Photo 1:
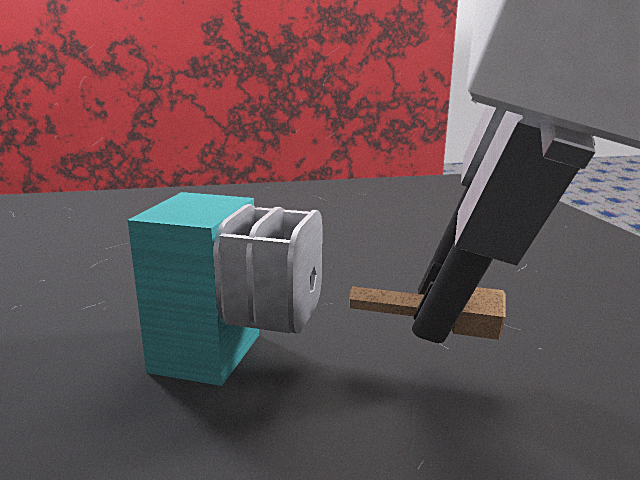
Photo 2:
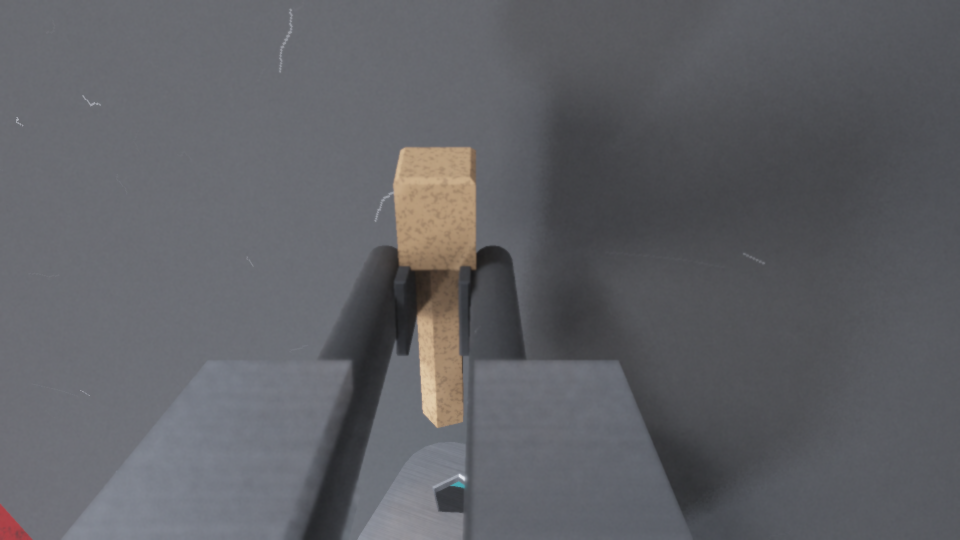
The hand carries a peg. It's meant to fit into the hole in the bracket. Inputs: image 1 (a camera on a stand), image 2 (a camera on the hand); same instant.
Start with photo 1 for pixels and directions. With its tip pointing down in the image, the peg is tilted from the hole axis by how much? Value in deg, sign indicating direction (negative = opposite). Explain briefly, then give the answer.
Tip at (350, 296)
50 mm back along its center line: (463, 310)
If it were straight, that would be at (463, 310)
The difference has a component of 0.0 px up in the image
At about 2.31 px/mm, that's 0.0 / 2.31 = 0.0 mm
Its back end leans asin(0.0 / 50) = 0° that way
Answer: 0

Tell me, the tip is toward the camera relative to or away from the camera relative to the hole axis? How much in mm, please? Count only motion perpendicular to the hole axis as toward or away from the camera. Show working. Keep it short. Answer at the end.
Photo 1: tip at (350, 296), hole at (312, 280)
Photo 2: tip at (445, 413), hole at (456, 494)
Let g be the gap along the axis, d the offset away from photo 1's camera, and s the offset downward in photo 1
s ≈ 5.3 mm
In photo 1 it looks 18.1 mm out along the axis: 0.97 g + 0.24 d = 18.1
In photo 2 it looks -2.2 mm across the axis (right is positive): -0.64 d + 0.77 s = -2.2
Solving: g = 16.2 mm, d = 9.8 mm
Answer: away, 9.8 mm

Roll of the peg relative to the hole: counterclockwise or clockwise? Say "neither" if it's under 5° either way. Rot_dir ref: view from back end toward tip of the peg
counterclockwise
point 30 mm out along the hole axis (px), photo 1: (379, 288)
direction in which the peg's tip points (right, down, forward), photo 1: [-0.97, -0.10, 0.24]
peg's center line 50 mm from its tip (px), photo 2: (438, 235)
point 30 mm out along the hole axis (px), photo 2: (454, 403)
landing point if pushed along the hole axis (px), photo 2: (446, 460)
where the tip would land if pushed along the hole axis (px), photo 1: (316, 292)
